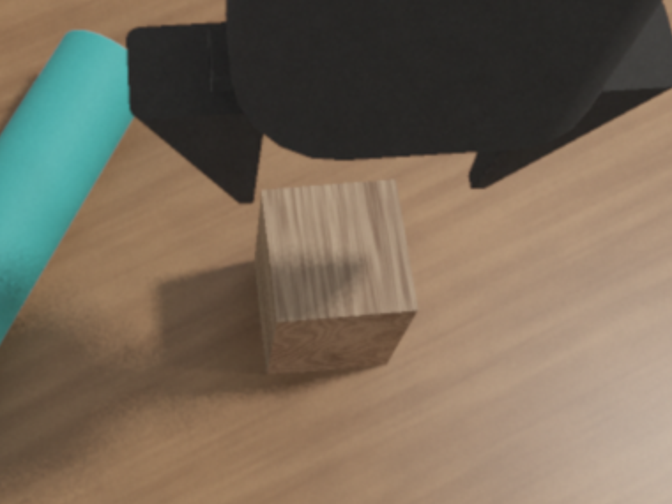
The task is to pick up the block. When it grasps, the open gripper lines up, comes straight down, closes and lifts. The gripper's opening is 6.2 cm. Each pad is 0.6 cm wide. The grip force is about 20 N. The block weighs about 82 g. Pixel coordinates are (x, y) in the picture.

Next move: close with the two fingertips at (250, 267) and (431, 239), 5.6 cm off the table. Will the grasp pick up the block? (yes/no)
yes
